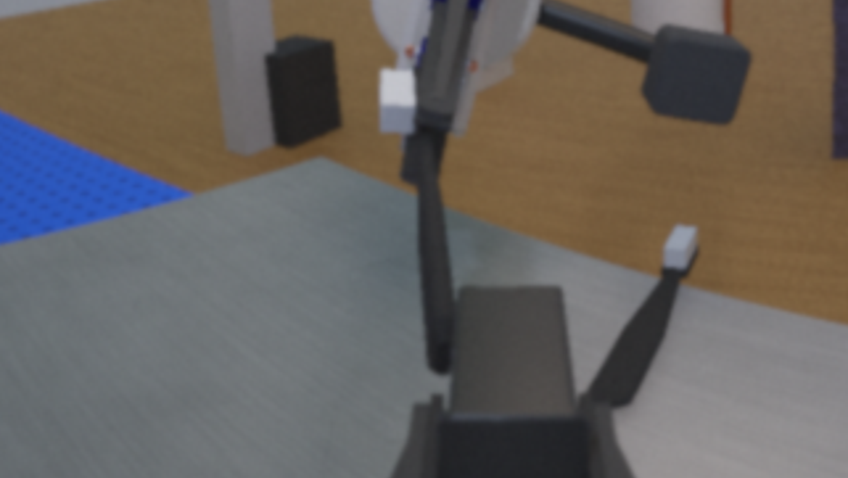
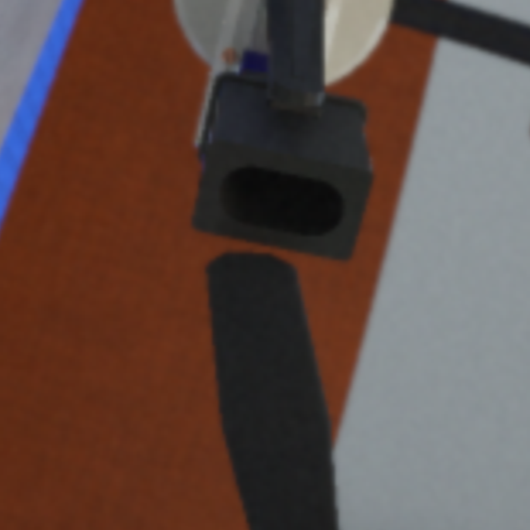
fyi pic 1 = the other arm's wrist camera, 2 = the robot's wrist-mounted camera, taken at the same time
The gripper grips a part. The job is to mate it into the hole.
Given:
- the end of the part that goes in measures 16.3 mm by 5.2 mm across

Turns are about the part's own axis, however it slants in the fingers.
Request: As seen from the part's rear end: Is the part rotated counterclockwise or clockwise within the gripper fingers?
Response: Clockwise
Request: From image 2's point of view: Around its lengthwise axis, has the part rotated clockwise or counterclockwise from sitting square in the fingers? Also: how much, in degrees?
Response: 9° clockwise
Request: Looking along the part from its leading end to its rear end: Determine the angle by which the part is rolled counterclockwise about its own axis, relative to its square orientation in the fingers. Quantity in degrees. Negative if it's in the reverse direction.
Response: 9
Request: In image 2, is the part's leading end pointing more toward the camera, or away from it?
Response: Away
